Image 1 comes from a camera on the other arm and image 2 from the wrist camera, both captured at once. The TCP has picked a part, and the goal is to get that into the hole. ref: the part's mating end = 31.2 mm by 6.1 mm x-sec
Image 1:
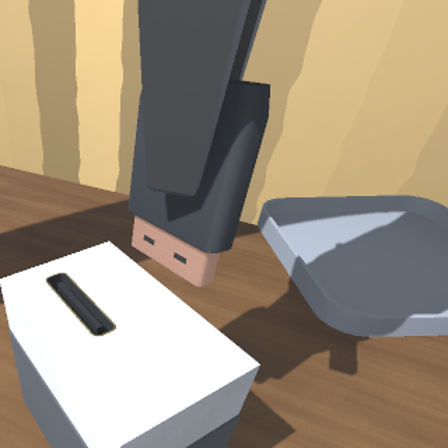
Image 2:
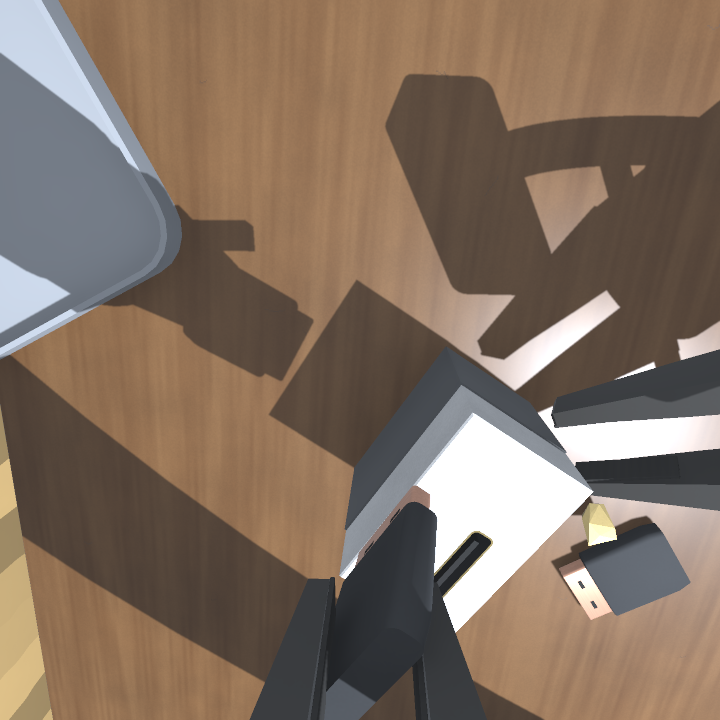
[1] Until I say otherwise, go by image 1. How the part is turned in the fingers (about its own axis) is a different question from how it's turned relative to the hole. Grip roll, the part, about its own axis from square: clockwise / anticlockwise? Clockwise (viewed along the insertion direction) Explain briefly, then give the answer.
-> Across its tip, its midline runs from (137, 243) to (206, 285)
Square in the fingers, that would run from (121, 251) to (219, 275)
So it's rolled about 32° clockwise
=> Clockwise

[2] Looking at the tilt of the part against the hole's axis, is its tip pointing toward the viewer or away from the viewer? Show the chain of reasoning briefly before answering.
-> Tip at (168, 262)
20 mm back along its center line: (180, 199)
If it were straight, that would be at (177, 202)
The difference has a component of 4.0 px away from the viewer
At about 1.67 px/mm, that's 4.0 / 1.67 = 2.4 mm
Its tail end leans asin(2.4 / 20) = 7° that way, so its tip points toward the viewer
=> Toward

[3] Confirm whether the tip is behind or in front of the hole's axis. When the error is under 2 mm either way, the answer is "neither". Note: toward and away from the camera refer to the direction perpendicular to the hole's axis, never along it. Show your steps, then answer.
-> Image 1: tip at (168, 262), hole at (78, 301)
Image 2: tip at (393, 525), hole at (453, 569)
Let g be the gap along the axis, d the offset away from image 1's camera, and s the offset to the right in image 1
s ≈ 27.2 mm
In image 1 it looks 10.9 mm out along the axis: 0.76 g + 0.64 d - 0.1 s = 10.9
In image 2 it looks -14.9 mm across the axis (right is positive): -0.99 d - 0.15 s = -14.9
Solving: g = 8.7 mm, d = 10.9 mm
=> Behind

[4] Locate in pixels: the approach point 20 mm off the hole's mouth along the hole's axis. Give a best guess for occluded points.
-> (75, 246)

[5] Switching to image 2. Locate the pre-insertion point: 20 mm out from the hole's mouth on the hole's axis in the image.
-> (462, 622)

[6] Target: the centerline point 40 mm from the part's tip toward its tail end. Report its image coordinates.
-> (369, 645)

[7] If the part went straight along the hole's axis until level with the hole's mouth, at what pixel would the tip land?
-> (393, 508)

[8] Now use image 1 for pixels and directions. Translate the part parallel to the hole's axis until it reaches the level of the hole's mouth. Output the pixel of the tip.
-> (165, 284)

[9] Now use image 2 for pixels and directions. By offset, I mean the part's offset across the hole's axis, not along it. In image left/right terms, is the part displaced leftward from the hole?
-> Yes

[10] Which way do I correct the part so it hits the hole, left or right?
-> right
